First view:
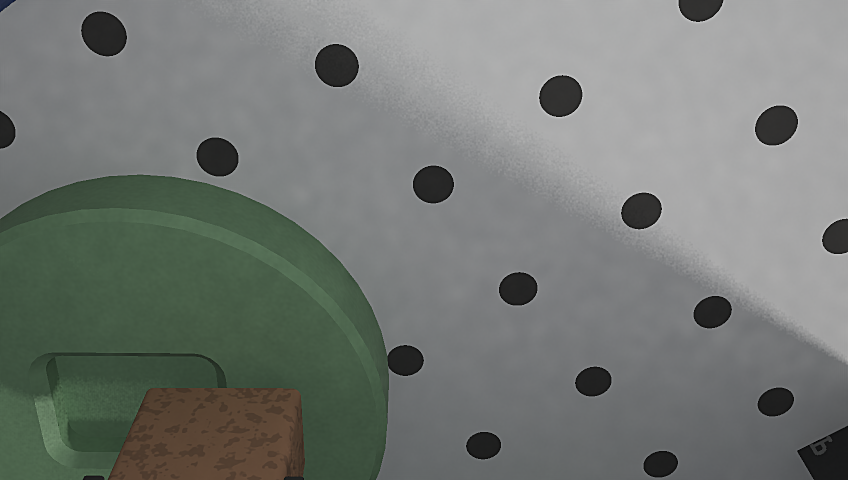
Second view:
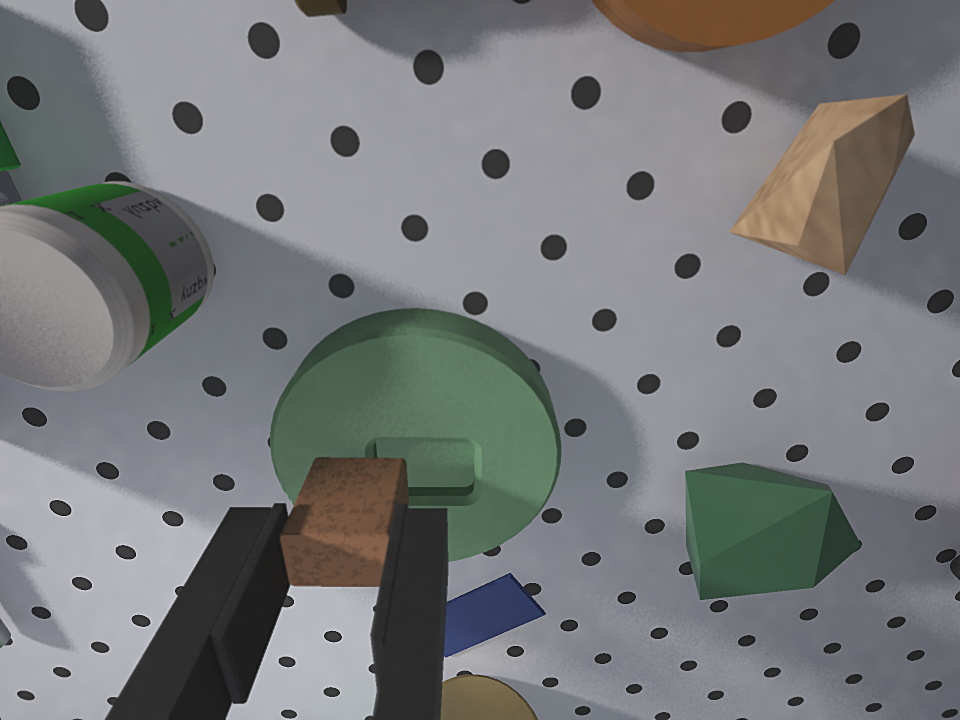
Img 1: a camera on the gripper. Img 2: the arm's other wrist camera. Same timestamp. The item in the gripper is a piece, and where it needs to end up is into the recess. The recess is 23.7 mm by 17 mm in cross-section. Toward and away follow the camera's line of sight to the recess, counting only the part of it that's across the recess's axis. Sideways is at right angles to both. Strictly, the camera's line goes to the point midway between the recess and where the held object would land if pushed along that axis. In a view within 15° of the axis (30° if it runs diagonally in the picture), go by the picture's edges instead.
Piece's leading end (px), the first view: [227, 428]
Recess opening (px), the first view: [133, 413]
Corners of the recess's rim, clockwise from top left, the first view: [37, 362], [211, 363], [222, 460], [59, 459]
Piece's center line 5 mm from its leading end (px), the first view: [220, 452]
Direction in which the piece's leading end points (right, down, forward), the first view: [-0.01, -0.45, 0.89]
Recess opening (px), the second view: [424, 472]
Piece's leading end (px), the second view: [362, 481]
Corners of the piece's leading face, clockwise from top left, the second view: [313, 456], [406, 457], [409, 505], [320, 505]
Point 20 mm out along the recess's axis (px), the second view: [415, 536]
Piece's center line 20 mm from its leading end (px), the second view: [342, 548]
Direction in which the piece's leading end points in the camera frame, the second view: [-0.01, -0.45, 0.89]
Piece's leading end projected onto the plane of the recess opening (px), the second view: [365, 472]
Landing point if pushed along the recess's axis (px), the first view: [232, 413]
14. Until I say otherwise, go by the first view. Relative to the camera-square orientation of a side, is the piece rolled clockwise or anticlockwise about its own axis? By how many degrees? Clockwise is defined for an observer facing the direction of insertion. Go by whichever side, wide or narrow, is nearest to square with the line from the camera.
Anticlockwise, 17 degrees
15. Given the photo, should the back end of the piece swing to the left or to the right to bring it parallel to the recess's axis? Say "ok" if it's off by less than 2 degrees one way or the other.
ok
